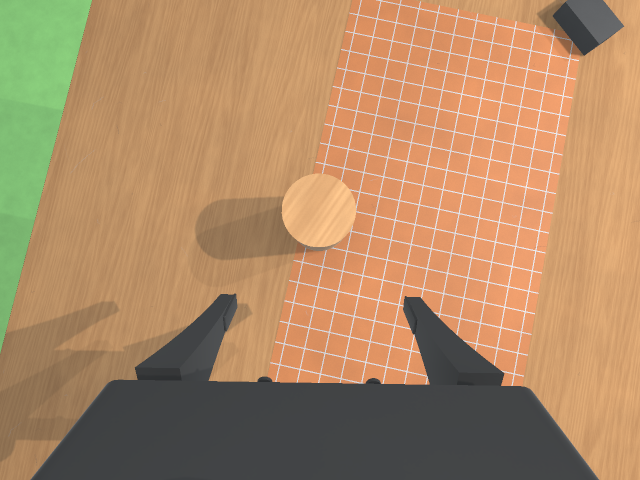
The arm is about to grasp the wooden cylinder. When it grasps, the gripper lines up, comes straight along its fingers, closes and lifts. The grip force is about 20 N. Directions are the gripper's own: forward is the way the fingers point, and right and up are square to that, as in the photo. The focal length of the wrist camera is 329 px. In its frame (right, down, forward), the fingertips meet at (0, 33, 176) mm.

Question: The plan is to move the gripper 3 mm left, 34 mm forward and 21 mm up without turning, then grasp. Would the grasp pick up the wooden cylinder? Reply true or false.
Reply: false

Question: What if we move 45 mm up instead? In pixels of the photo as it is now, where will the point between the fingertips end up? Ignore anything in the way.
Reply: (321, 220)

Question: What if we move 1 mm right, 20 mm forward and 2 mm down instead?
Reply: (322, 286)
